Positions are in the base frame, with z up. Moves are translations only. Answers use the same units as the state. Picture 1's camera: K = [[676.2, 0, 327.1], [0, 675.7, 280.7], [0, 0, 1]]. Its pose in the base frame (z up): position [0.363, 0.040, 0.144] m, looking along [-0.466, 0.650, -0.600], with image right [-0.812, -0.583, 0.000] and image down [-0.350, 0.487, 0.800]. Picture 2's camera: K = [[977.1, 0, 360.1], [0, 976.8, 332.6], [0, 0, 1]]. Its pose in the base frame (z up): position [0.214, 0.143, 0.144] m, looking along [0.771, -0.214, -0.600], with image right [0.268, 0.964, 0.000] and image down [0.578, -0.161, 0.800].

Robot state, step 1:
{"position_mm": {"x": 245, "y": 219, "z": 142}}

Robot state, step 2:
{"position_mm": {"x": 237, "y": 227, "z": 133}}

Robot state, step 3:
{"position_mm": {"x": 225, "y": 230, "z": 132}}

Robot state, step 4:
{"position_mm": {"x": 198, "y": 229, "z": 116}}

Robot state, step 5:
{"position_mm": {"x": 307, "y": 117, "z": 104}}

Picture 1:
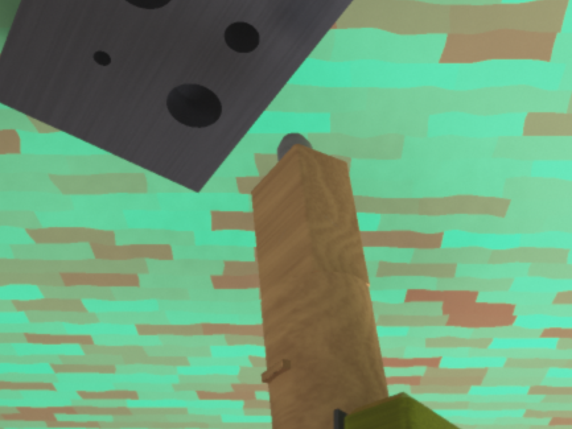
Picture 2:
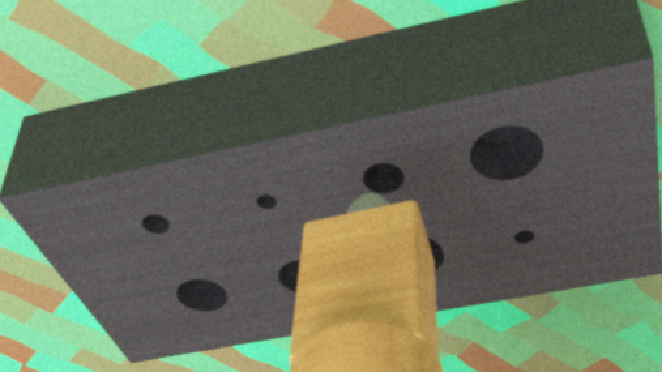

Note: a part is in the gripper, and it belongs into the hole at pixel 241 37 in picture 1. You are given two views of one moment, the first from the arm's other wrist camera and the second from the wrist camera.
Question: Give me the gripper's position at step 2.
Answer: {"x": 237, "y": 227, "z": 133}

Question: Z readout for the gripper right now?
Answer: 104

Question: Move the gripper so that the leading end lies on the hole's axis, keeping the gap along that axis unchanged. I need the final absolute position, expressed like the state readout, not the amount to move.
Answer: {"x": 321, "y": 116, "z": 104}
